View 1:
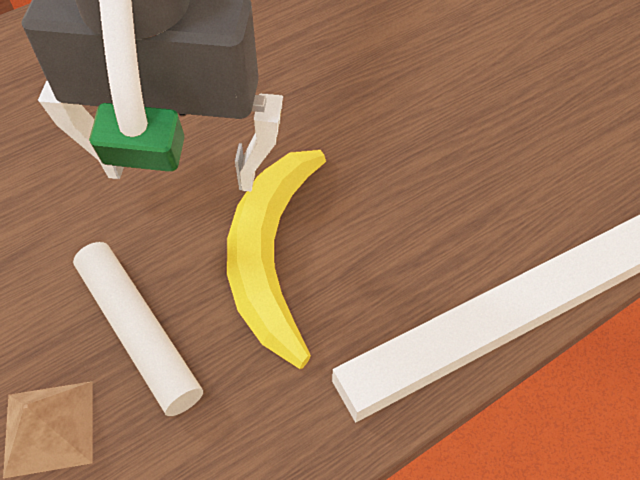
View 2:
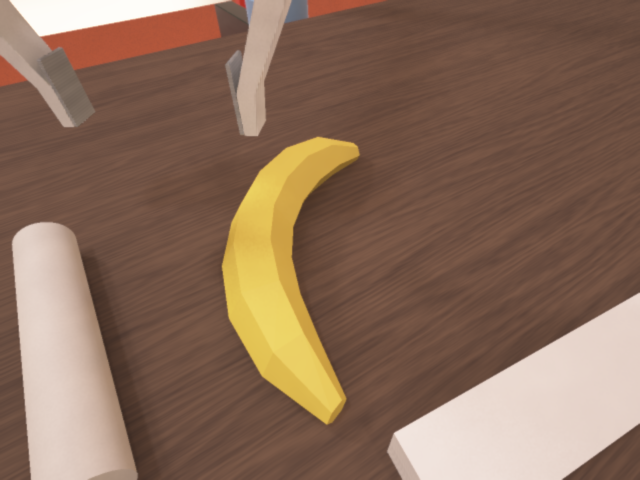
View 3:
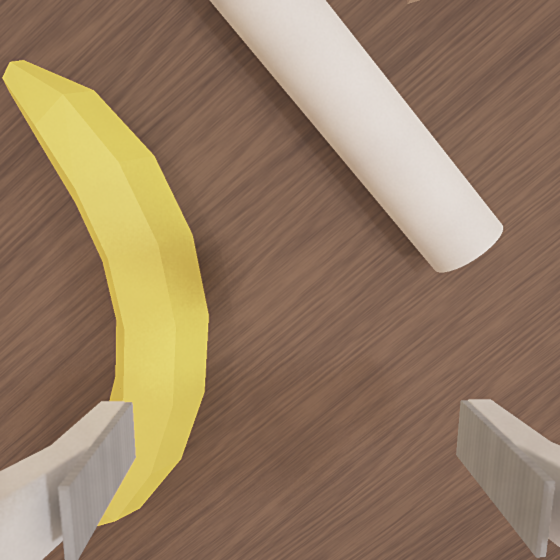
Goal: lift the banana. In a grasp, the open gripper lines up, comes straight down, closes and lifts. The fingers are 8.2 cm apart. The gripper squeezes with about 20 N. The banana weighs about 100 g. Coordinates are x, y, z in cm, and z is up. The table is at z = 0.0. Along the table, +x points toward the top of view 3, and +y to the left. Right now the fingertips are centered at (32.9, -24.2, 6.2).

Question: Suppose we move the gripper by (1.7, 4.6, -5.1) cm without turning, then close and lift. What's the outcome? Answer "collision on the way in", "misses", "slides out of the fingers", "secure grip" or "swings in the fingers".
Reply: secure grip

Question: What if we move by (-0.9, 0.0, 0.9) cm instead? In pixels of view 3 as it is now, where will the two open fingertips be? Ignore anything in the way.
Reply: (123, 484) and (472, 481)
